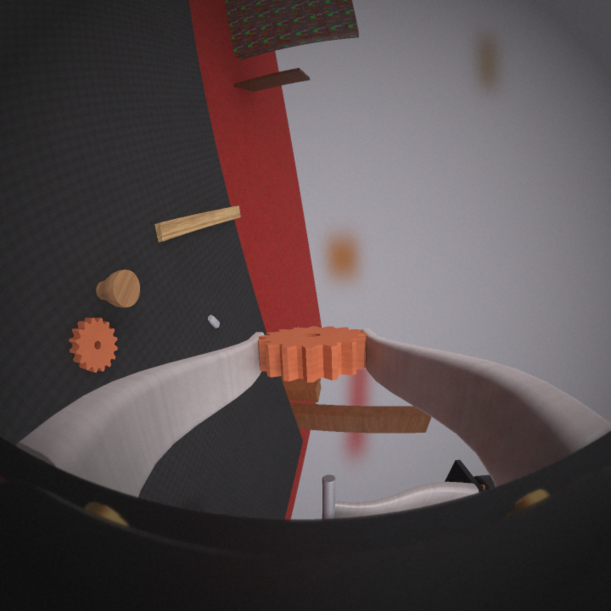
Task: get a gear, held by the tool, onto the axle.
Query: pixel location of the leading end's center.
(313, 363)
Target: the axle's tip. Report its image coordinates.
(329, 478)
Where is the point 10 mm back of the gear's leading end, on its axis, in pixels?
(312, 340)
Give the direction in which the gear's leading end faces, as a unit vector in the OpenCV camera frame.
[0.04, 1.00, 0.09]
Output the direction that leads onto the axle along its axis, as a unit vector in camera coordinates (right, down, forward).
[0.04, 1.00, 0.09]
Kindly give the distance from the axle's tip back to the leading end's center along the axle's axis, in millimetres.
62 mm
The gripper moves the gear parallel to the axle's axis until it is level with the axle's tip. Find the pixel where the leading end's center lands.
(316, 479)
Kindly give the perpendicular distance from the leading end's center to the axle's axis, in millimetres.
6 mm
